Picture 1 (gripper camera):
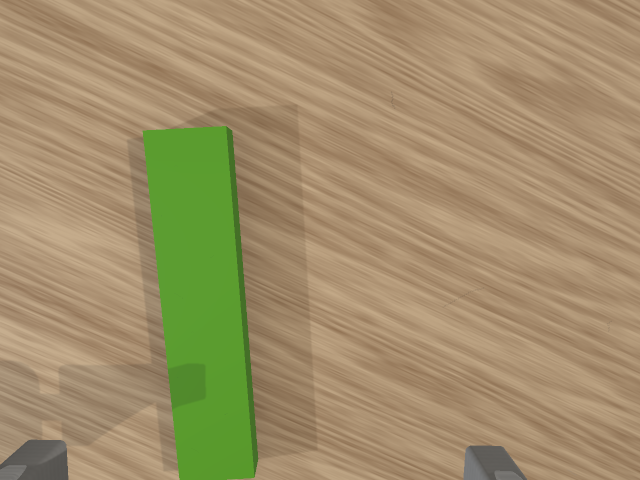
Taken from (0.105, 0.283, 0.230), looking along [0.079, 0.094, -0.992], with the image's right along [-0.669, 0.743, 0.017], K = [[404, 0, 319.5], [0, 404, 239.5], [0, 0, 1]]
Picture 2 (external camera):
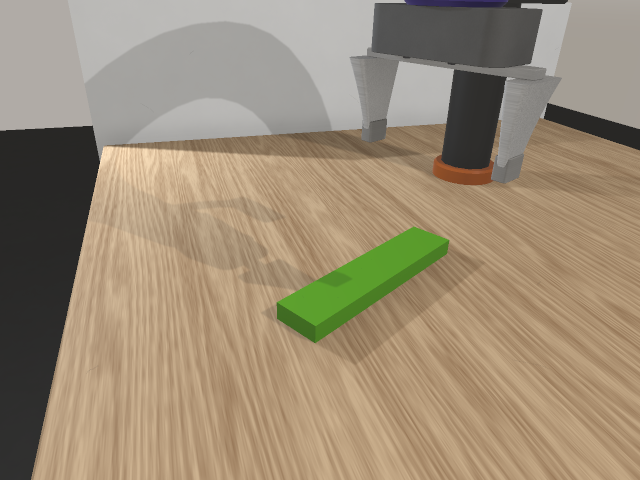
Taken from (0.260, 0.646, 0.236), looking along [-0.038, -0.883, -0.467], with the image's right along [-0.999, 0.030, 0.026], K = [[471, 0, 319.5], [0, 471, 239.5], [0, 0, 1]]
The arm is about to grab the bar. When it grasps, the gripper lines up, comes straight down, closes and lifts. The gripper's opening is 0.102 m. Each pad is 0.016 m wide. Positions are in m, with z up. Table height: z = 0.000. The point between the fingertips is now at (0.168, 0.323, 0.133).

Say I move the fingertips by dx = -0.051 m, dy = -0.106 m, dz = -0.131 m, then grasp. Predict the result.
It's held firmly, and lifts cleanly.
